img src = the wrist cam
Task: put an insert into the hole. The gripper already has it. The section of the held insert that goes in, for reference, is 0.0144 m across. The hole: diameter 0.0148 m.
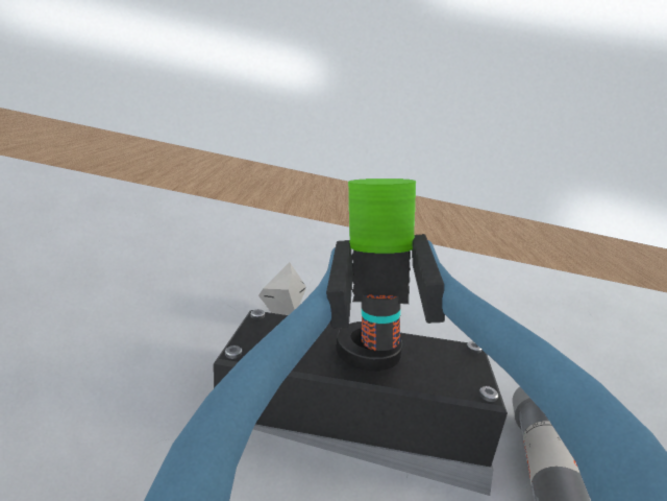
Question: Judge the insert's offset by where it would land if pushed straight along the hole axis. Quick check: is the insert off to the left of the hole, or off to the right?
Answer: It's off to the right.

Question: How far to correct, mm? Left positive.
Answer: 4.1 mm

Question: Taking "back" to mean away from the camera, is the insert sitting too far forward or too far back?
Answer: too far forward

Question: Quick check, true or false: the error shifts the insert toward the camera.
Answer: True

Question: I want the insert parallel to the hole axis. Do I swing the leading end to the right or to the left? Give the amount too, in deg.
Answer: left, 7°

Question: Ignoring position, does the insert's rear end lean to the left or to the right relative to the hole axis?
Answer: left

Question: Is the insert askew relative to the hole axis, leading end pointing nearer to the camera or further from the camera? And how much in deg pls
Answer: 0°
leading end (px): (380, 340)
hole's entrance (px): (369, 338)
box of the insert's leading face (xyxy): [362, 330, 398, 350]
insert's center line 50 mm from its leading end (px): (381, 211)
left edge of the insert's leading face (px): (362, 339)
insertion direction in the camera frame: [-0.08, 0.93, 0.37]
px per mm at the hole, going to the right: 2.6
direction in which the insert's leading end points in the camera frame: [0.03, 0.94, 0.34]
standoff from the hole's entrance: 1.0 mm
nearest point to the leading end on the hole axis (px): (370, 335)
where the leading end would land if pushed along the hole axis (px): (380, 342)
